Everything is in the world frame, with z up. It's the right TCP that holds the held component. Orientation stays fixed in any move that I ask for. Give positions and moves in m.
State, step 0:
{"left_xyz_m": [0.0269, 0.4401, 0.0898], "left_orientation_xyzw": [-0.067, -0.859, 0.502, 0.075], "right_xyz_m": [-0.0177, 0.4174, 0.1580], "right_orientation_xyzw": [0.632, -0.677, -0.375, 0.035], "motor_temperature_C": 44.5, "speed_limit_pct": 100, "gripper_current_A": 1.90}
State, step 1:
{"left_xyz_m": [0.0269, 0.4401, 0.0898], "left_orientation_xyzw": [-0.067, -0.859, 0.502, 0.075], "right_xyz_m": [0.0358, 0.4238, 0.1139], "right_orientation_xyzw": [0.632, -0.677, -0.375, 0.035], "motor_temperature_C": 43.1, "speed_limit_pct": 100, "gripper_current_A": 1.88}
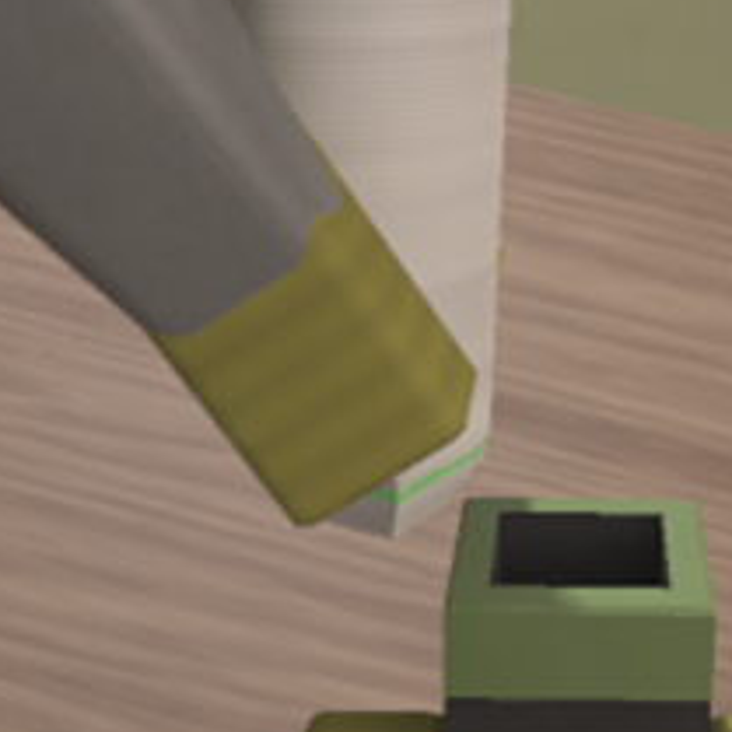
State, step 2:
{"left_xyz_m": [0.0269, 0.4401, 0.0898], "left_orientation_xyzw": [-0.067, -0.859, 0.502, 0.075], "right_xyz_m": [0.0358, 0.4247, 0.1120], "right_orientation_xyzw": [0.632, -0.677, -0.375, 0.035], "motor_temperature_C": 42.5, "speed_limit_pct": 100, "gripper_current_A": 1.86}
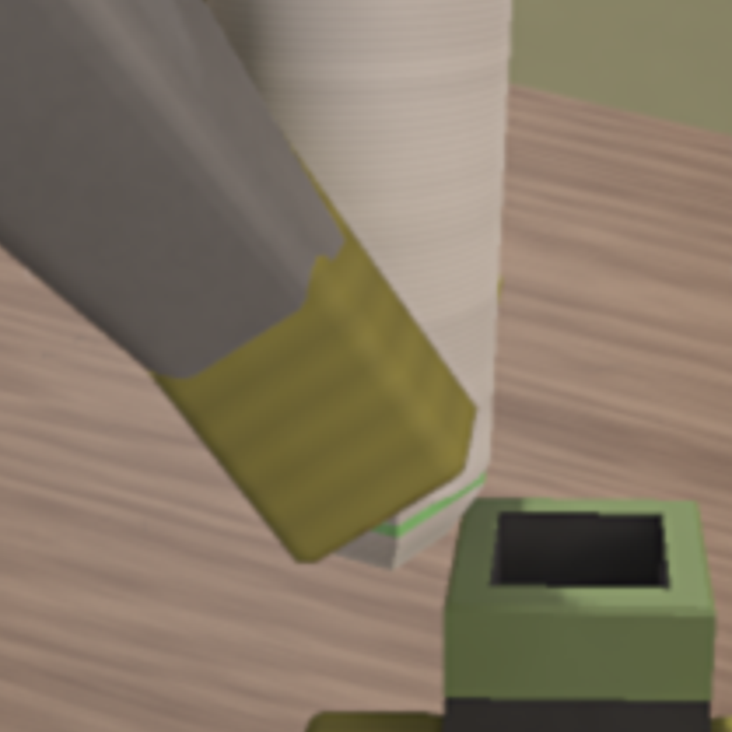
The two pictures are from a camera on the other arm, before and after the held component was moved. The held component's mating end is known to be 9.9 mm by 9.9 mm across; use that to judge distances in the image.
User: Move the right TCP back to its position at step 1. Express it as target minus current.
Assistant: [0.0000, -0.0009, 0.0019]
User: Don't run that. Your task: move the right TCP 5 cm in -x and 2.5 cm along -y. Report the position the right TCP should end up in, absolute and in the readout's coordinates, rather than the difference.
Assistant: [-0.0142, 0.3997, 0.1120]
